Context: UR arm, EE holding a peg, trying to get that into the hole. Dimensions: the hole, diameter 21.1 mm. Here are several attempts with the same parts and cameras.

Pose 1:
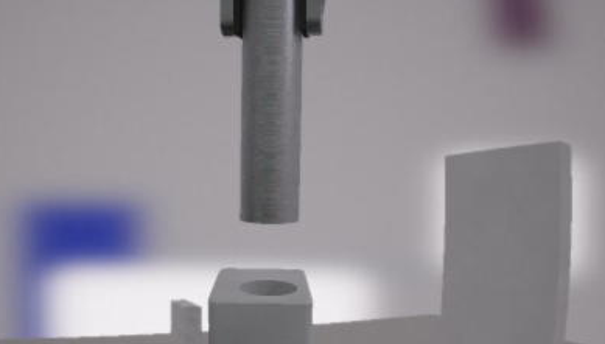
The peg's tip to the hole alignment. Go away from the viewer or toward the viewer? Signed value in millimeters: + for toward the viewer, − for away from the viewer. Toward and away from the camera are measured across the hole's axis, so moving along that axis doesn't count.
0.0

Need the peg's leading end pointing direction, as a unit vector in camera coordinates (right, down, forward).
[-0.02, 0.97, 0.24]

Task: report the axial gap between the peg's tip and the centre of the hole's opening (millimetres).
24.5

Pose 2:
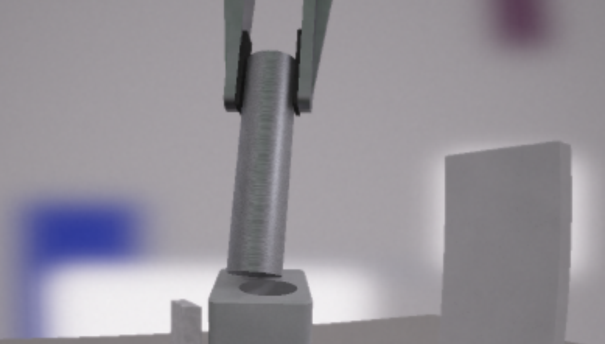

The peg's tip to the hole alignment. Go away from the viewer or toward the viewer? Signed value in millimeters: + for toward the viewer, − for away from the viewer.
+4.2

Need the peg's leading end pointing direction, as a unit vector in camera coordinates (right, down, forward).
[-0.08, 0.99, -0.11]

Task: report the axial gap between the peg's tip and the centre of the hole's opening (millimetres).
3.7

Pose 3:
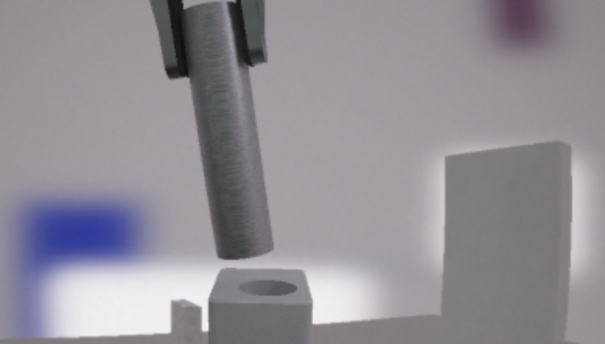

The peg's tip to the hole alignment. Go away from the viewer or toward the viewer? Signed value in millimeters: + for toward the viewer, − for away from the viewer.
+2.2

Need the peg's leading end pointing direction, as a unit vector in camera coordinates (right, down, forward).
[0.14, 0.95, 0.27]

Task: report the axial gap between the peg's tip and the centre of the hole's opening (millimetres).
12.6

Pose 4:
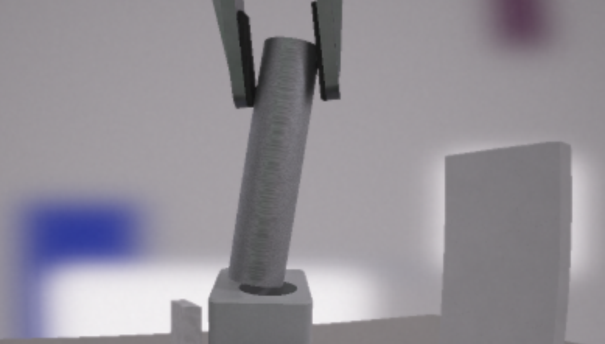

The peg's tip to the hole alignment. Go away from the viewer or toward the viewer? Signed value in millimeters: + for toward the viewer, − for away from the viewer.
+3.4

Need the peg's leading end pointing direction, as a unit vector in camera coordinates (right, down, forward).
[-0.15, 0.97, 0.17]

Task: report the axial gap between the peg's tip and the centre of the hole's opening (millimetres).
1.7

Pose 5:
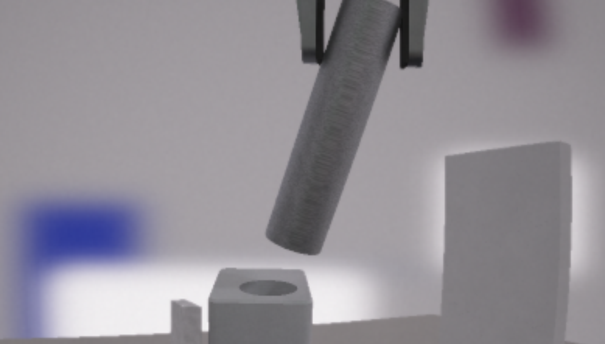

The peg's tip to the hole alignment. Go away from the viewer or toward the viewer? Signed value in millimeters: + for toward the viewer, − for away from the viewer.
-0.9

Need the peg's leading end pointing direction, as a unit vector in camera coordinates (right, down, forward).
[-0.30, 0.89, 0.35]

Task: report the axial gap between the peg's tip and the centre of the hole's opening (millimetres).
16.9

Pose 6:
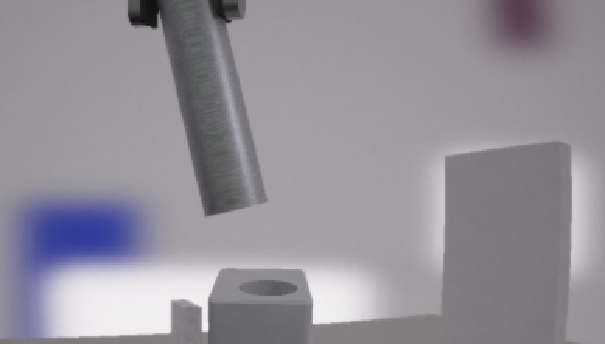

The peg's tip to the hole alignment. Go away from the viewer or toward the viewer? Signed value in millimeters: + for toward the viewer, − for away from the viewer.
-13.9

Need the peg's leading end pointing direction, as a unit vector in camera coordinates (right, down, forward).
[0.22, 0.96, 0.14]

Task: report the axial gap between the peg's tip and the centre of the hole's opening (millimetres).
29.6

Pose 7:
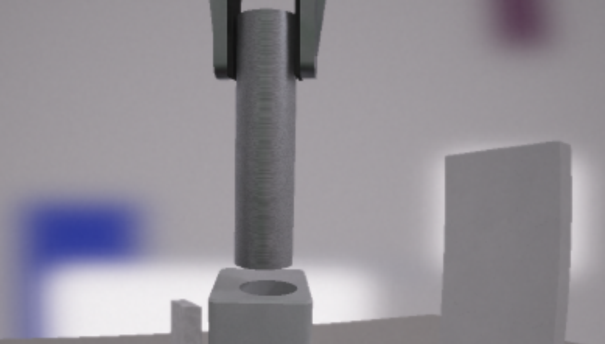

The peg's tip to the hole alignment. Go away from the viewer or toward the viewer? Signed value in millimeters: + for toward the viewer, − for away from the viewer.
-0.5

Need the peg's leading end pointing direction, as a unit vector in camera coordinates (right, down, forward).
[-0.02, 0.97, 0.24]

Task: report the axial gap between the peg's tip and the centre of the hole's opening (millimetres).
9.1

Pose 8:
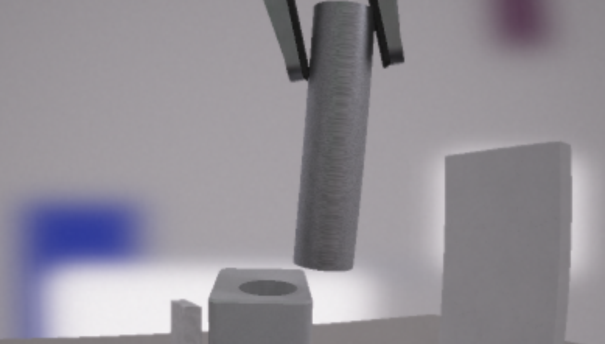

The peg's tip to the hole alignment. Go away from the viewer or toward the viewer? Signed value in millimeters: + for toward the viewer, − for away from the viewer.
-6.9

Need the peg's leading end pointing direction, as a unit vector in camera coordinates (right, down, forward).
[-0.08, 0.97, 0.24]

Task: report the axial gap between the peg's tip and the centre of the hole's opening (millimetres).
10.7
